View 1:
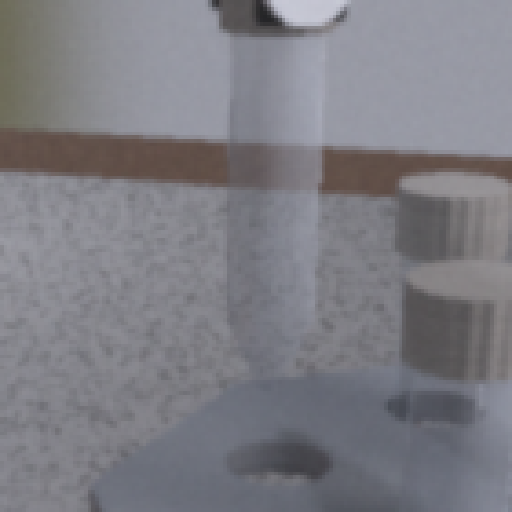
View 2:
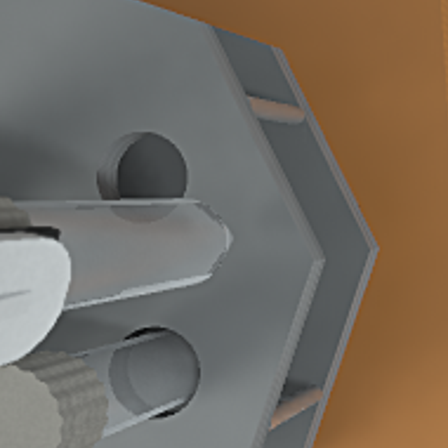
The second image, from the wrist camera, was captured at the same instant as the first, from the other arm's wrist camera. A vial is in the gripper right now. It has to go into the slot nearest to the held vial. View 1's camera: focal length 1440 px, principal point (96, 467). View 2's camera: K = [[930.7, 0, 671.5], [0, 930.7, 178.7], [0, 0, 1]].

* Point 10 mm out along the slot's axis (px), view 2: (115, 176)
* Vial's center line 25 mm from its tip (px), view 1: (270, 274)
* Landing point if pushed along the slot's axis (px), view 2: (235, 236)
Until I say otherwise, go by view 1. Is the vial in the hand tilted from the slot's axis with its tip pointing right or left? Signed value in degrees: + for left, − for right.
0
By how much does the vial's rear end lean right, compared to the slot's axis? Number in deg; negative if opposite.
0
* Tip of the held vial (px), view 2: (222, 237)
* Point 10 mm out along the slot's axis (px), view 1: (279, 415)
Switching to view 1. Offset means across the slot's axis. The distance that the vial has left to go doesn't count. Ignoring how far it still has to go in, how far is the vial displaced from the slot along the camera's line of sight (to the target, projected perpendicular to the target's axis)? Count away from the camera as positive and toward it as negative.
+26 mm
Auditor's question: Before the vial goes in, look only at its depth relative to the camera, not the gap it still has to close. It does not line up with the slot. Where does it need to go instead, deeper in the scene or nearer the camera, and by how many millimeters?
Nearer the camera, 26 mm
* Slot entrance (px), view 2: (142, 177)
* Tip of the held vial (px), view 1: (267, 387)
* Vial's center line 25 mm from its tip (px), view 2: (159, 244)
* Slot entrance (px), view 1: (278, 462)
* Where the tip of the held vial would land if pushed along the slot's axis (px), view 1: (266, 412)
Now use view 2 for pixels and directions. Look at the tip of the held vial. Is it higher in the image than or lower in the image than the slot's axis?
Lower
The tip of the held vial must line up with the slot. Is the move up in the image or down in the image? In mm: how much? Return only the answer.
15 mm up
